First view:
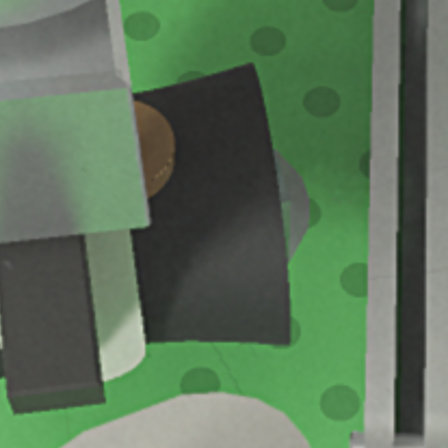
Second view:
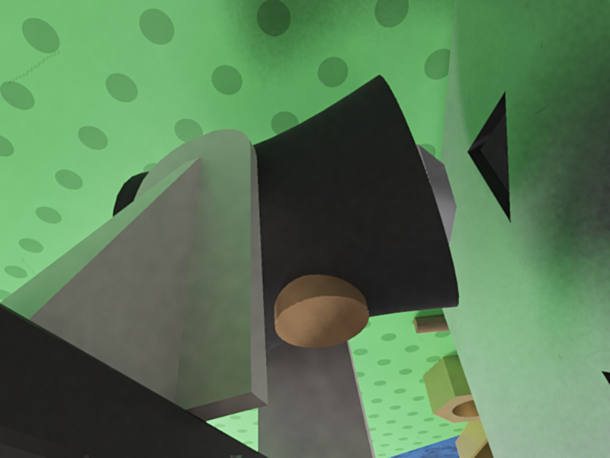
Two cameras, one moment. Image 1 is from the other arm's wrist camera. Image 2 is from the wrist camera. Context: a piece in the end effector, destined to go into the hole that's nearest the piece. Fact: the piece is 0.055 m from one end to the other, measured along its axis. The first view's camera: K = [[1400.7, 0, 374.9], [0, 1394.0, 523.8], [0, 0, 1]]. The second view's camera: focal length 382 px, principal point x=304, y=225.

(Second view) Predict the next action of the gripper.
Tilt the piece's back end 10.7° toward the top of the picture and 4.5° nearer to the camera, pivoting on its tip. Shift the piece 4 mm toward the top of the picture and 4 mm further from the camera. Then push it straight in.
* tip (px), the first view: x=306, y=202
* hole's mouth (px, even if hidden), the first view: x=370, y=222
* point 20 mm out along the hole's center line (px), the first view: x=250, y=220
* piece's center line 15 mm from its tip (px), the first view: x=215, y=212
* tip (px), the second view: x=447, y=183
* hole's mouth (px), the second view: x=492, y=156
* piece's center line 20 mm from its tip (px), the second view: x=346, y=218
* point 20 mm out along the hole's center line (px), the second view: x=389, y=173
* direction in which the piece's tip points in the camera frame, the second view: [0.93, -0.32, -0.18]
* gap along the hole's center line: 10 mm
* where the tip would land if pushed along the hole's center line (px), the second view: x=504, y=174
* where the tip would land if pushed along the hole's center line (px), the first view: x=370, y=203
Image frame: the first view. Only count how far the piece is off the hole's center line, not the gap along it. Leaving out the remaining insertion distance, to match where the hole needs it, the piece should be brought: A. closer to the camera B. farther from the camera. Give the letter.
B
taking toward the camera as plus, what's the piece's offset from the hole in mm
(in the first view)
+5 mm
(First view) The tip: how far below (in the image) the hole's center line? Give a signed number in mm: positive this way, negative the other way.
-3
